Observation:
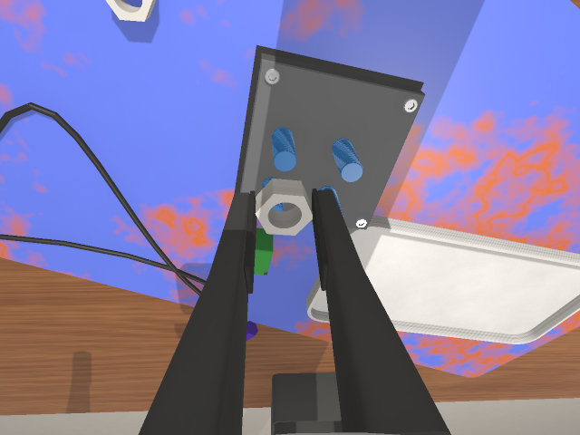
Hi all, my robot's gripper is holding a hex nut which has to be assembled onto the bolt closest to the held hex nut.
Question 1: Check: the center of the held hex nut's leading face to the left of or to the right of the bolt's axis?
Left
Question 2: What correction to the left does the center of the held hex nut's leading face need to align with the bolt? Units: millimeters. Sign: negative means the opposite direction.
-2.1
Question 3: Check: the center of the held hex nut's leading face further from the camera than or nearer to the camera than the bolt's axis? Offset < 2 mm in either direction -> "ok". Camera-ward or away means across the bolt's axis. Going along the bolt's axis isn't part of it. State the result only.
Nearer
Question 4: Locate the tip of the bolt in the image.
(285, 161)
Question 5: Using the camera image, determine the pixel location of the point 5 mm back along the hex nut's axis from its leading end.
(284, 208)
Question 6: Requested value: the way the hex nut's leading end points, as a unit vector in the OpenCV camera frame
[-0.09, -0.64, 0.76]
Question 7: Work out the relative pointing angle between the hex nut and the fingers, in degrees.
3.0 degrees
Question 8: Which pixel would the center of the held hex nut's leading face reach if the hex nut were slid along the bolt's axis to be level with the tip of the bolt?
(279, 154)
